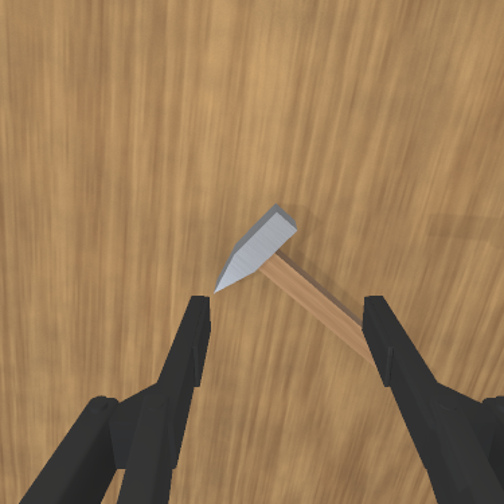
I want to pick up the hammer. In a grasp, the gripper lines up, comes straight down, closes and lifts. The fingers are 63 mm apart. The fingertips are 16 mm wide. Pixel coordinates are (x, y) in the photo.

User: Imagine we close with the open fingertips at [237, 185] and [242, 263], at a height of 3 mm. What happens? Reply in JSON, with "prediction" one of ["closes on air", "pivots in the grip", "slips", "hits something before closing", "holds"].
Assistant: {"prediction": "hits something before closing"}
